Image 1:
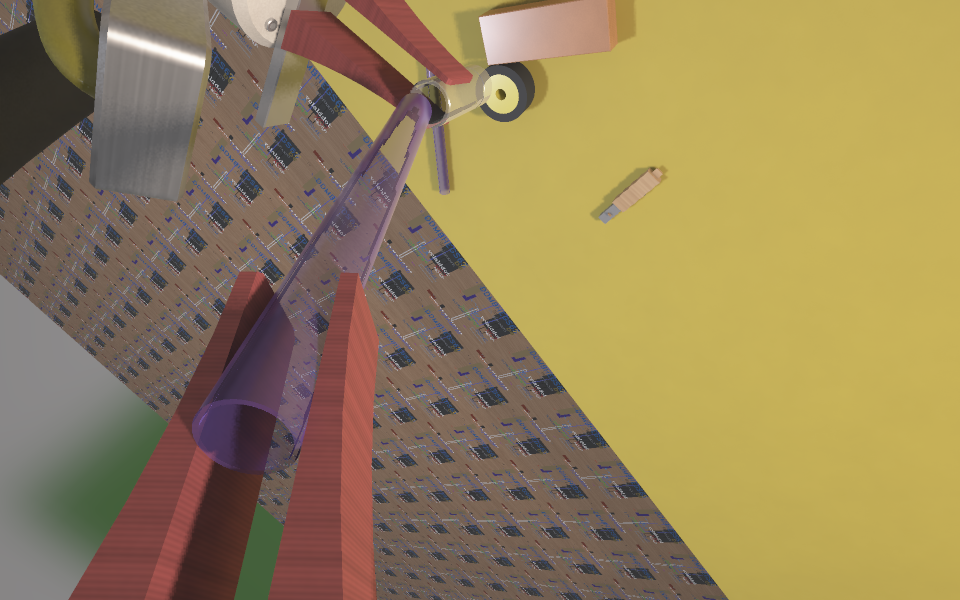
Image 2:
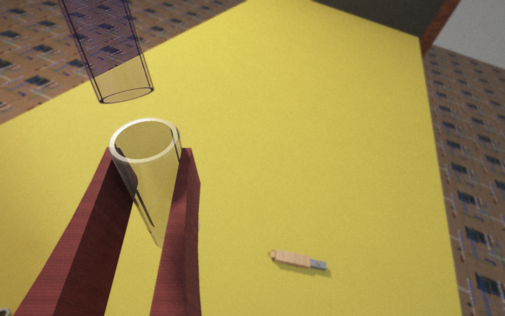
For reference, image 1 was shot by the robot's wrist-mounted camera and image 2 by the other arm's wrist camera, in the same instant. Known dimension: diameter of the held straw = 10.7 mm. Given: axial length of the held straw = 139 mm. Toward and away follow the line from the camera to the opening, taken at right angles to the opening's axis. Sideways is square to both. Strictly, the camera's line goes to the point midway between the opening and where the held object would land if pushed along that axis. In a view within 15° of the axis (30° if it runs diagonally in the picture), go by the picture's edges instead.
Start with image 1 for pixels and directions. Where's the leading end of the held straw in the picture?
(415, 110)
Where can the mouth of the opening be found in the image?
(428, 104)
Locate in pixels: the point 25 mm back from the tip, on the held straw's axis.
(404, 131)
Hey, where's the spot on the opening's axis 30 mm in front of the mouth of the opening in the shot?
(383, 123)
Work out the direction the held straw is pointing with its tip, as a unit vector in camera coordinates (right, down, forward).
[0.02, -0.53, 0.85]
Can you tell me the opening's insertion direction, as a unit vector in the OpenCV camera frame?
[0.37, -0.48, 0.80]
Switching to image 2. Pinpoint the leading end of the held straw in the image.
(127, 95)
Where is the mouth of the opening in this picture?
(144, 138)
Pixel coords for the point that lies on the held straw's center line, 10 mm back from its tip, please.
(108, 41)
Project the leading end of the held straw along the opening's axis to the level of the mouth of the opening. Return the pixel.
(142, 137)
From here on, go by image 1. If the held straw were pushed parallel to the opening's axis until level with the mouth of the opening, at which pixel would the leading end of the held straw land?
(430, 103)
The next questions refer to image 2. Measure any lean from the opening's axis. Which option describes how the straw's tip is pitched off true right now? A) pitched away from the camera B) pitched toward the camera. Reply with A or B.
B
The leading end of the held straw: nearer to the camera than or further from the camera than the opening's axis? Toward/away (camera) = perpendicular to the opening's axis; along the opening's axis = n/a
further
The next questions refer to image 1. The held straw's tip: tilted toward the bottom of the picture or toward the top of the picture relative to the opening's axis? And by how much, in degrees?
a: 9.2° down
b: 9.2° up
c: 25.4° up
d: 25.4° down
b
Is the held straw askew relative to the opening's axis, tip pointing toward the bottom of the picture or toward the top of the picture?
up
